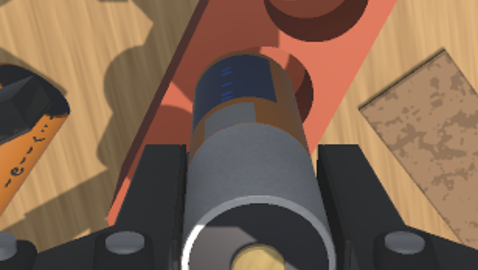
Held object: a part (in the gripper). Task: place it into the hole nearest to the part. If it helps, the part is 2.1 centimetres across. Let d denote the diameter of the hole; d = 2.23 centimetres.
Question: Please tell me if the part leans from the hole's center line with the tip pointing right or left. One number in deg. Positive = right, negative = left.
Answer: -1
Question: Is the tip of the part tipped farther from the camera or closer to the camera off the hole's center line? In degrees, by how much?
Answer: farther, 1 deg
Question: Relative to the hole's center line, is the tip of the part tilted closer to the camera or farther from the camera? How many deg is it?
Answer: farther, 1 deg
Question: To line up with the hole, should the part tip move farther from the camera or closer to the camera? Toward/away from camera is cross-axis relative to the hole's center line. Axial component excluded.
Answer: farther
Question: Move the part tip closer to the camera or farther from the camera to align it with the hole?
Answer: farther
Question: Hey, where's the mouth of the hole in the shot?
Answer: x=262, y=95
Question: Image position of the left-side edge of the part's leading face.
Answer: x=193, y=102
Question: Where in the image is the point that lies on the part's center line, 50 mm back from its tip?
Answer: x=252, y=202
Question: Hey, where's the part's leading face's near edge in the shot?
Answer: x=239, y=50
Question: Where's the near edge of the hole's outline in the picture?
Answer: x=258, y=46
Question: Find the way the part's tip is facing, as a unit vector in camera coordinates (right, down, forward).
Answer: [0.00, -0.35, 0.94]
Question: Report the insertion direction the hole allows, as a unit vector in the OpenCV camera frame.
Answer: [0.01, -0.36, 0.93]
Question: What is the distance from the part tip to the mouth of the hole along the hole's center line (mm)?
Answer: 6.6 mm
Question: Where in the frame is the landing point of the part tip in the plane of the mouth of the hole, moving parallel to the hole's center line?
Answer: x=243, y=88
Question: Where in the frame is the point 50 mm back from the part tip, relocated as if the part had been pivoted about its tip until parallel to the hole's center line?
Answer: x=249, y=206
